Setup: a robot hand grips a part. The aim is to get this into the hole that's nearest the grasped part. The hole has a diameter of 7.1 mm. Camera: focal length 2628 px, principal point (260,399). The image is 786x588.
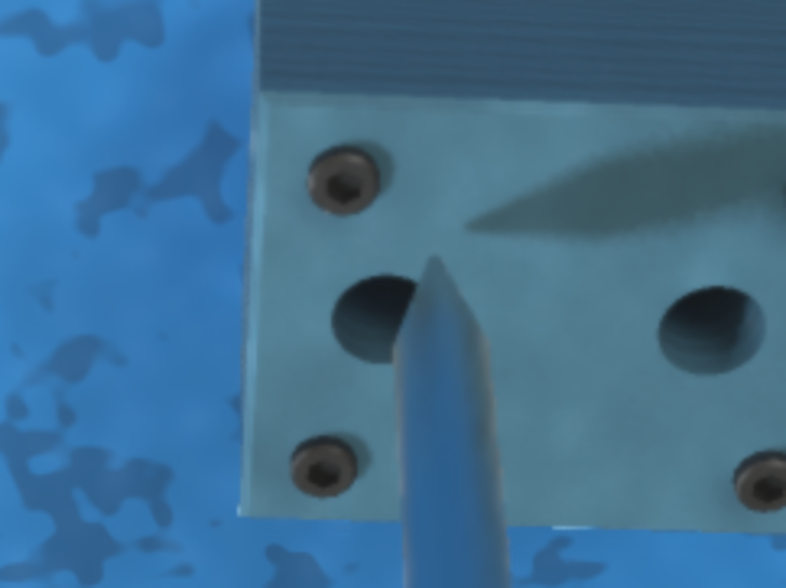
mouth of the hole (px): (385,320)
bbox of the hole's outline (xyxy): [331, 275, 439, 364]
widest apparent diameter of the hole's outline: 109 px
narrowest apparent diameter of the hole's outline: 89 px
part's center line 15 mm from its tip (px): (446,420)
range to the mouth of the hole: 17.1 cm
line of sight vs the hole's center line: 34 degrees
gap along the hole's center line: 3 mm
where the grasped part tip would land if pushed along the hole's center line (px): (432,238)

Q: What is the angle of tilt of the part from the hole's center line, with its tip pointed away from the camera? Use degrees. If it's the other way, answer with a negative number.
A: -6

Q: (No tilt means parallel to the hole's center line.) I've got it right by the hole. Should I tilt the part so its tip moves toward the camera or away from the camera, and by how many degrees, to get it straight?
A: Tip away from the camera, 6°

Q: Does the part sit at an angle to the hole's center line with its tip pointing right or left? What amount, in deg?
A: 1 degree right

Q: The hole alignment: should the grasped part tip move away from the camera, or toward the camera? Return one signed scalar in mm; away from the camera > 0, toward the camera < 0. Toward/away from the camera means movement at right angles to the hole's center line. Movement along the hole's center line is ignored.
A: 6

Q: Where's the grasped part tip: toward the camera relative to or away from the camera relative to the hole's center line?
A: toward
